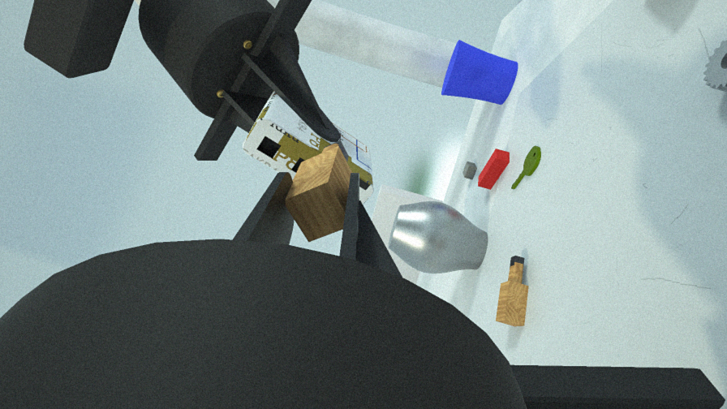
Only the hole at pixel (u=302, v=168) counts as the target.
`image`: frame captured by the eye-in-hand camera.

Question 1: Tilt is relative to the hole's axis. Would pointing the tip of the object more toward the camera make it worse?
No
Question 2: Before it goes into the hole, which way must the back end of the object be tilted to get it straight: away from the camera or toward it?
The back end must be tilted 4° away from the camera.
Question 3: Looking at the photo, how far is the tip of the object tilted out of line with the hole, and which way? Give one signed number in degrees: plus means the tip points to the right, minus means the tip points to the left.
5°
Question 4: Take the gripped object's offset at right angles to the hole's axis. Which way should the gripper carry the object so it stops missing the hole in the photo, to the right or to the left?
It should carry it to the left.
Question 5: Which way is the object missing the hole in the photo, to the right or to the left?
It's missing it to the right.
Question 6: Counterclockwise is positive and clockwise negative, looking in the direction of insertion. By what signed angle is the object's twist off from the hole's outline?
-28°
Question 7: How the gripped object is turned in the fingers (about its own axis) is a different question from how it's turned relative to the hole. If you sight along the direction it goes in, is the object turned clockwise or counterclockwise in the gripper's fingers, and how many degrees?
Counterclockwise, 25 degrees
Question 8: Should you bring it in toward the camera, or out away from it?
Out away from it
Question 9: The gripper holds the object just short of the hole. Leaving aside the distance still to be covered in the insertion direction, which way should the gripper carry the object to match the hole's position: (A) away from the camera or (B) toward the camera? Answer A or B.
A
